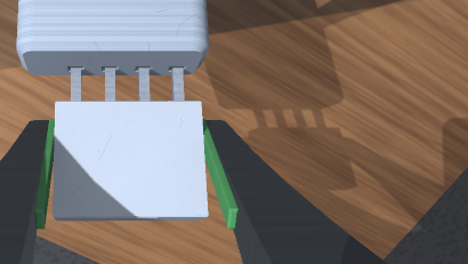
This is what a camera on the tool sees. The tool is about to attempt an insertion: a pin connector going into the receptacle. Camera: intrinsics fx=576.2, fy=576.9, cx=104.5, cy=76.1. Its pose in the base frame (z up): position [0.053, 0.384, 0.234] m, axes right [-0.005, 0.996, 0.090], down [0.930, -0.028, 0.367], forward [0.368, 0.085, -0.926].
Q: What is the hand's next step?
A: It's lined up and straight, so guide it straight in.
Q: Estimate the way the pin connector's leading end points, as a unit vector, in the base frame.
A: [-0.76, 0.05, -0.64]
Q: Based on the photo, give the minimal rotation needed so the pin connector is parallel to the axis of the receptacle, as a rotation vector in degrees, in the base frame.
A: [0, 0, 0]
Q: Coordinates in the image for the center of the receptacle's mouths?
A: (126, 69)
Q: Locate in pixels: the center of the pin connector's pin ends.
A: (126, 69)
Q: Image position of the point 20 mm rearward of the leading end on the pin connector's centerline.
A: (128, 153)
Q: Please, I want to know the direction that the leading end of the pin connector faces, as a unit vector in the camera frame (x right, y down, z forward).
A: [0.00, -0.95, 0.32]
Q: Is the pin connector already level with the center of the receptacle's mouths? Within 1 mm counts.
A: Yes
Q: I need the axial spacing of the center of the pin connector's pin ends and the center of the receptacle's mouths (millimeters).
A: 0.1
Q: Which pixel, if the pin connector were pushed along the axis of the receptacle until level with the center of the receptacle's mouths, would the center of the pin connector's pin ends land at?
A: (126, 69)
